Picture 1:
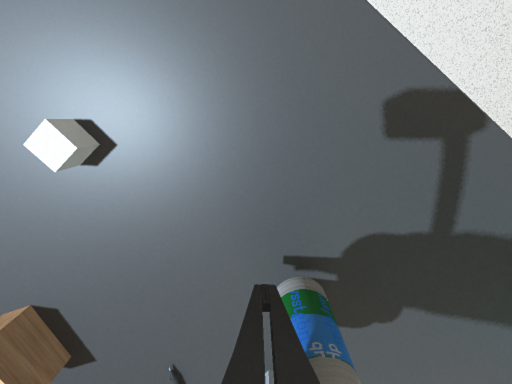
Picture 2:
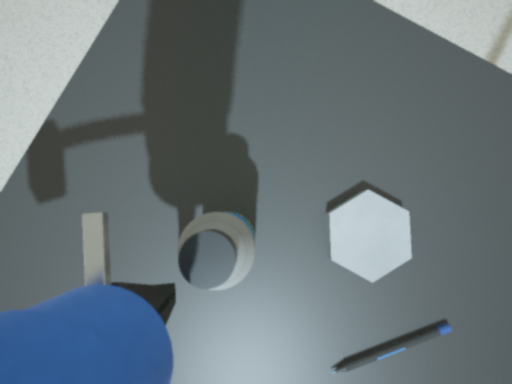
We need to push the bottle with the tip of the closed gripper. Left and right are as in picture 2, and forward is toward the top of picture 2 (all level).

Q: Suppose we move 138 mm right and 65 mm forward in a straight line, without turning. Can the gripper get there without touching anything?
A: No
